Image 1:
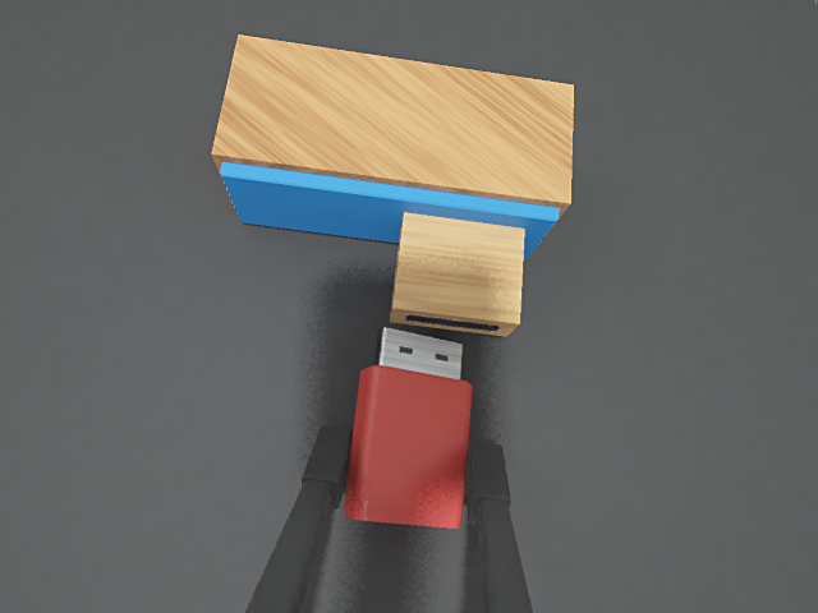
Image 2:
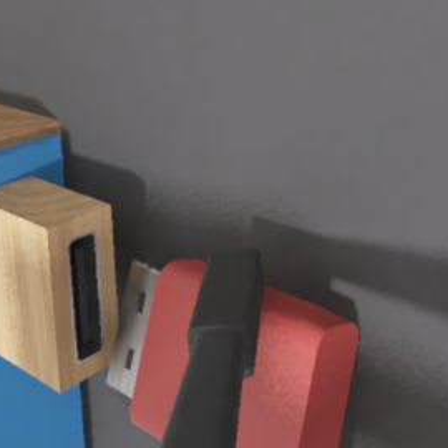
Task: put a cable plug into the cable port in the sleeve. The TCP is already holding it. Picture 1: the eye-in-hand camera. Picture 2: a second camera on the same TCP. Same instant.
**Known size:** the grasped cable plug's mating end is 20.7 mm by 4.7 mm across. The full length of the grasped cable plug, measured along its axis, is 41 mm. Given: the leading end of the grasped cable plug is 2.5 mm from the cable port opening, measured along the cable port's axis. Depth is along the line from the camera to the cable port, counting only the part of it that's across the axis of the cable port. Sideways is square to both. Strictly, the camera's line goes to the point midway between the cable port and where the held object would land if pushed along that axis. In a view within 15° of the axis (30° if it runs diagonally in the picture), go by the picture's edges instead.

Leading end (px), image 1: [421, 337]
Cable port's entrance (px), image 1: [452, 323]
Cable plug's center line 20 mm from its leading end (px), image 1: [412, 423]
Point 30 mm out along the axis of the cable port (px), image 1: [440, 459]
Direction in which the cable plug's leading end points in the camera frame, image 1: [0.10, -0.95, 0.29]
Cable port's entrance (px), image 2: [85, 297]
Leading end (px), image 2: [129, 320]
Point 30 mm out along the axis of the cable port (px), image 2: [218, 362]
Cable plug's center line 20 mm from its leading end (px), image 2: [213, 362]
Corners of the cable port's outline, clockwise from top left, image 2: [68, 242], [94, 231], [102, 349], [77, 363]
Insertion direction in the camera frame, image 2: [-0.80, -0.11, 0.60]
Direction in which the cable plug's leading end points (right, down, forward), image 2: [-0.80, -0.11, 0.60]
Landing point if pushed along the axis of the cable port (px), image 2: [119, 315]
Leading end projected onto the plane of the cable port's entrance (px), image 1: [422, 326]

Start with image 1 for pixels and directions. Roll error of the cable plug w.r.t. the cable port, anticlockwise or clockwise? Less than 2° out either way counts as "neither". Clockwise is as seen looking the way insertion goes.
Clockwise

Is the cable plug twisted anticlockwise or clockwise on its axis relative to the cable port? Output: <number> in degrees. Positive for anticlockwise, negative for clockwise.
-19

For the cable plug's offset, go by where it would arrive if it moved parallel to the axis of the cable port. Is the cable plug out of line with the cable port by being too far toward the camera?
No

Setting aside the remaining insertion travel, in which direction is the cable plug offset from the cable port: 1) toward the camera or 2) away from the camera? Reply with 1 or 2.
2

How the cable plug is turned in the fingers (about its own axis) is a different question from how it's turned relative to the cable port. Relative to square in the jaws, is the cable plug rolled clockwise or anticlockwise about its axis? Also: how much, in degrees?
24° clockwise

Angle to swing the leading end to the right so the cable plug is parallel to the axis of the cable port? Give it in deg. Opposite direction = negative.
0

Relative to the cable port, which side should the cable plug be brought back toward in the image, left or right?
Right
